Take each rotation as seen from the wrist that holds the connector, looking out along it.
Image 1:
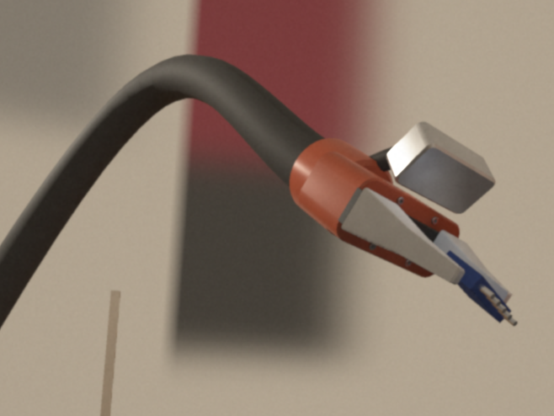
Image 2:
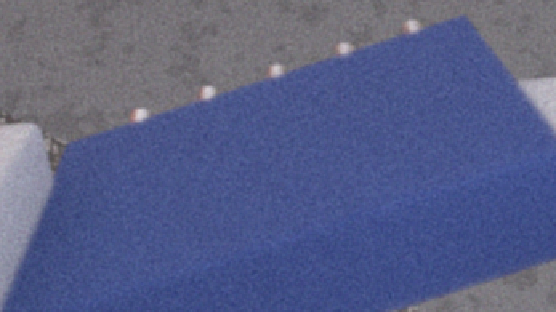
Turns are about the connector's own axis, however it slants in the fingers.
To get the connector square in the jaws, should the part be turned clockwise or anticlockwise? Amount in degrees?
14.2° clockwise
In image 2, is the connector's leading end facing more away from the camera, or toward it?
Away
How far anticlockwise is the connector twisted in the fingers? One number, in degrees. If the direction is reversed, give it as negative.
14.2
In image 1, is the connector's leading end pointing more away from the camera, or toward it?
Toward
